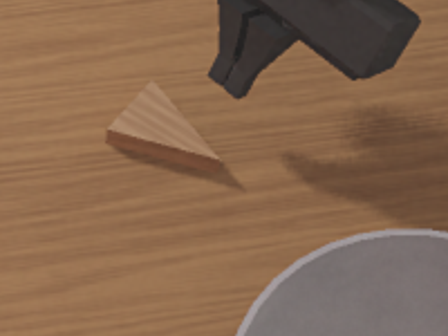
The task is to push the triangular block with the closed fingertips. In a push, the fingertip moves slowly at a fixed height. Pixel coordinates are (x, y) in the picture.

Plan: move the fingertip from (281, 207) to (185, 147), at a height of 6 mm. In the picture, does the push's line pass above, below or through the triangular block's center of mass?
Through it

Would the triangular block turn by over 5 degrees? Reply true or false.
false
